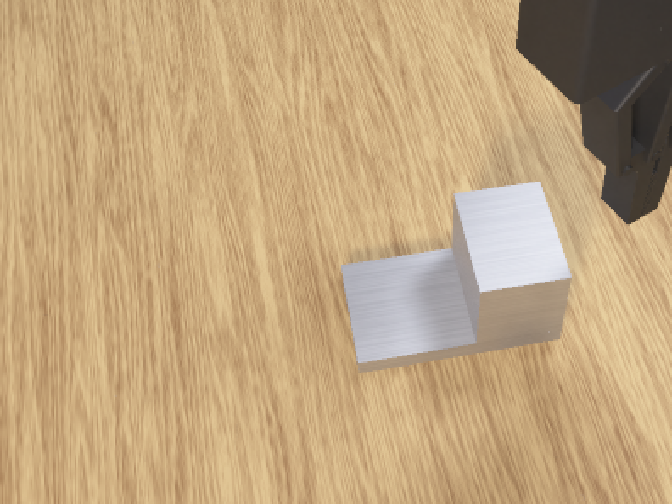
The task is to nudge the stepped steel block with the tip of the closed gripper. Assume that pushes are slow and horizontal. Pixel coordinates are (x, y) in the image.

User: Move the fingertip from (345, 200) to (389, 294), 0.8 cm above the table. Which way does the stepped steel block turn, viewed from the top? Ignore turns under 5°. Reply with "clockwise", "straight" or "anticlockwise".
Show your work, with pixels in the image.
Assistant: In the image, it goes mostly down.
The center of mass is at (487, 275). Projected to the push's height, it's at (486, 293).
The push's line passes left of the center of mass.
Pushing down, left of the center of mass, turns it counterclockwise.
Answer: anticlockwise
